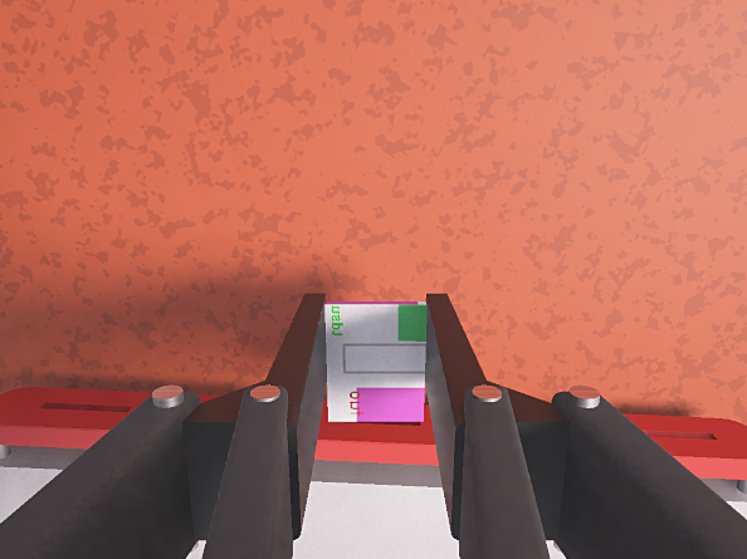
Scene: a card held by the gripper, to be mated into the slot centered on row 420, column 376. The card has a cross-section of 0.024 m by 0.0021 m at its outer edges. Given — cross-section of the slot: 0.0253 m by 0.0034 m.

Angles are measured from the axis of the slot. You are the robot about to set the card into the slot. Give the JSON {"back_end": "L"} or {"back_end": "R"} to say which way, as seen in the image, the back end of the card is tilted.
{"back_end": "L"}

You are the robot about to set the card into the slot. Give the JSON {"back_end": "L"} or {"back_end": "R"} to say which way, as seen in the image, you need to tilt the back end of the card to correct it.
{"back_end": "R"}

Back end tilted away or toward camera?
toward

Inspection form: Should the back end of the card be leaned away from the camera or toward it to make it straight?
The back end should be leaned 2.4° away from the camera.

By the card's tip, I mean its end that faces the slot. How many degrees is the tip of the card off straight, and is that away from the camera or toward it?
2.4°, away from the camera

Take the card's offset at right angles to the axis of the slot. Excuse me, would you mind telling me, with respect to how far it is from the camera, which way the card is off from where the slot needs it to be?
Too near the camera

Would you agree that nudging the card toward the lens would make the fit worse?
Yes
